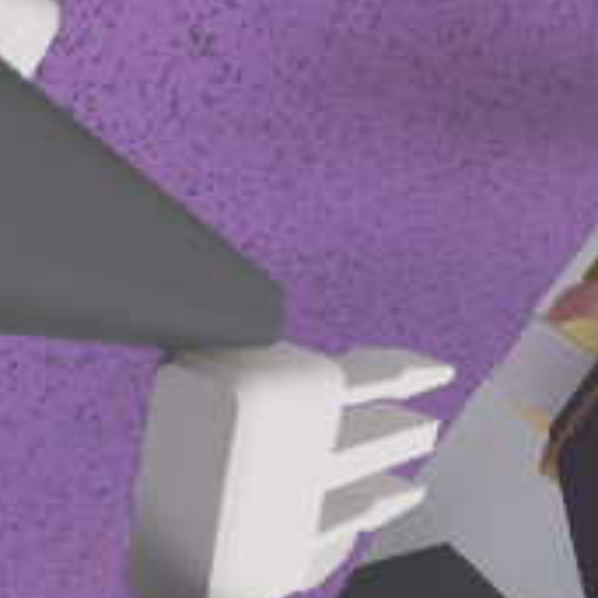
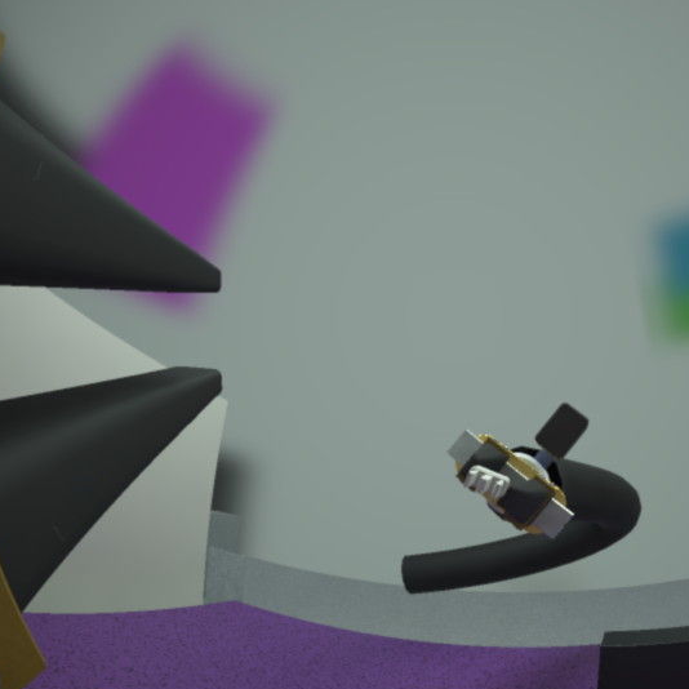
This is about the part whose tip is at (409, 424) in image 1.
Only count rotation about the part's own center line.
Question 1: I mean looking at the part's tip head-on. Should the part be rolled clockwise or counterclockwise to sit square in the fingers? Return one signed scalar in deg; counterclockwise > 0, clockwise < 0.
-17.0
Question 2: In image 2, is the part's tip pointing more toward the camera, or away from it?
Toward
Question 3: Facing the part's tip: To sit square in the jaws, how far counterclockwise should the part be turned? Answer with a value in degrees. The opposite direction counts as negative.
-17.0
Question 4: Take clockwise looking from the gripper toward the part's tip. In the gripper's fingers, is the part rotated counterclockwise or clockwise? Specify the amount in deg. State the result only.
17.0° clockwise
